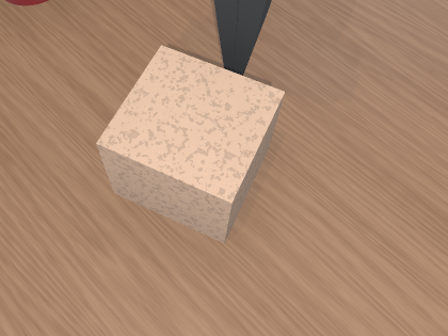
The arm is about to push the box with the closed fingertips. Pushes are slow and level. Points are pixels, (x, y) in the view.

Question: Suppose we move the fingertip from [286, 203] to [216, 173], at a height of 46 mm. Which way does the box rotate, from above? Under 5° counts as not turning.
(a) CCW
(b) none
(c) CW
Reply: c
